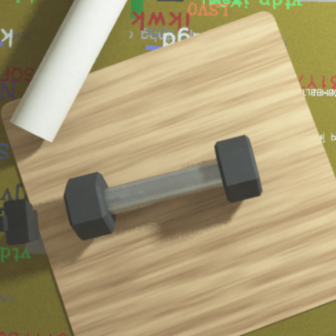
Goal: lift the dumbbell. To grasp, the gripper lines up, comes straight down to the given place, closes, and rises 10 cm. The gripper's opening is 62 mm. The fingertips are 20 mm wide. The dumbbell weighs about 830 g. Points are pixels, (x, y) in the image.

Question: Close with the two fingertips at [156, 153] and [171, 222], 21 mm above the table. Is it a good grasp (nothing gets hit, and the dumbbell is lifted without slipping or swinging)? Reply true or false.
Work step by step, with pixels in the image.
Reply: Way in: clear.
The fingers overlap it by 15 mm from their tips.
Width at the pads: 24 mm
Once gripped, the pads press on it head-on.
Weight: about 830 g
Center of mass: [164, 187], 1 mm horizontally from the middle of where it's gripped
The pads can hold that.
Answer: true
